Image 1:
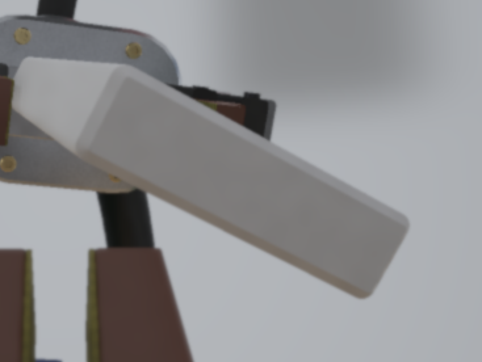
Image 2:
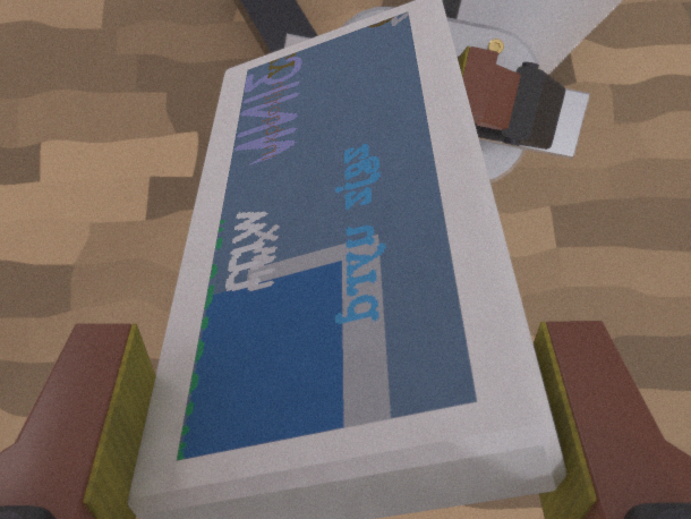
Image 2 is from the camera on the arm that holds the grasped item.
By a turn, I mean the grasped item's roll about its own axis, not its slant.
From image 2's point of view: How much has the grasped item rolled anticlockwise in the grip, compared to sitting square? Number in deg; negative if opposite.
20.5
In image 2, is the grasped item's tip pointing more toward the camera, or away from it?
Away
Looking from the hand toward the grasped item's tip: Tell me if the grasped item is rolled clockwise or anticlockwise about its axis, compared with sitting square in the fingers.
Anticlockwise
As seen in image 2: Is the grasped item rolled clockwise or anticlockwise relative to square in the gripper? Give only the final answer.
Anticlockwise
